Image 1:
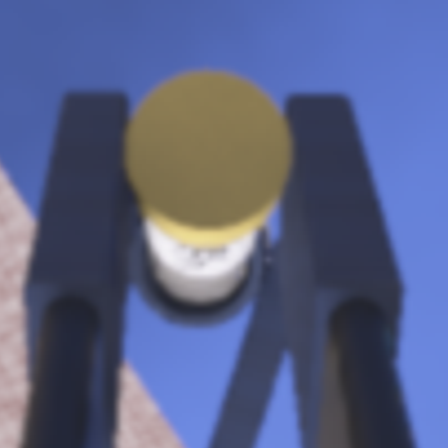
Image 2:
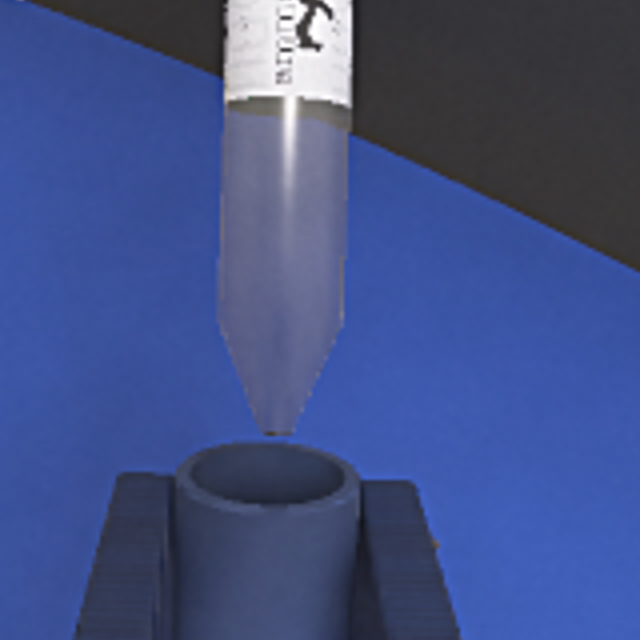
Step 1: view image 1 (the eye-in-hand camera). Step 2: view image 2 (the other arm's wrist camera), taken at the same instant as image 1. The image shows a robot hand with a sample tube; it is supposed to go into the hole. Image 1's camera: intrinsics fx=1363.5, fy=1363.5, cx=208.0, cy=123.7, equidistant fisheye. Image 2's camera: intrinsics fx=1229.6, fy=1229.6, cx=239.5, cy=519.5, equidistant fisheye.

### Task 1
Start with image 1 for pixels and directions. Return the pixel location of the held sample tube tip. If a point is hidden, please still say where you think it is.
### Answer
(198, 267)
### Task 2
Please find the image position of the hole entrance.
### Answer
(196, 262)
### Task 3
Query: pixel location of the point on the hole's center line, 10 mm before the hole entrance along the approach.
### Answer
(192, 268)
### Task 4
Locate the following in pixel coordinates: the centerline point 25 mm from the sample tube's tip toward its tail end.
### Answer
(201, 239)
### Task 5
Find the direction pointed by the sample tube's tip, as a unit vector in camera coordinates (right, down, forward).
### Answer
[-0.02, 0.26, 0.96]
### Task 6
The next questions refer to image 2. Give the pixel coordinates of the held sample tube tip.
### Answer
(276, 434)
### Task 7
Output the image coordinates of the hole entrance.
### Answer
(268, 473)
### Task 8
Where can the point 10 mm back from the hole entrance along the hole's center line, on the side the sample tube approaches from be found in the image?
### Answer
(271, 395)
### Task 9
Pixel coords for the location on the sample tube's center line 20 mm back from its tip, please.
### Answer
(281, 266)
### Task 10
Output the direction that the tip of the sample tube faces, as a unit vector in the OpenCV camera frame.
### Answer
[-0.03, 0.99, 0.16]
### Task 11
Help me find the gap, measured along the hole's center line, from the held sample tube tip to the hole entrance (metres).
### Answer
0.0051
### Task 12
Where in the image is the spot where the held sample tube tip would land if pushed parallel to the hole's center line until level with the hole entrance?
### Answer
(274, 474)
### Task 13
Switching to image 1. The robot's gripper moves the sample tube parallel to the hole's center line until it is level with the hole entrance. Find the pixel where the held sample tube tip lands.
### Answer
(201, 264)
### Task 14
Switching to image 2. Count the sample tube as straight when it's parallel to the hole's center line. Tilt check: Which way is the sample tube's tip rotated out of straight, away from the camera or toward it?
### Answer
The tip is rotated 15° toward the camera.
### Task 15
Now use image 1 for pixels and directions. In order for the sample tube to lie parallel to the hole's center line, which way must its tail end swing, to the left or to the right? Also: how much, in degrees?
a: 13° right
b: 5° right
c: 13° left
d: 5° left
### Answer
d
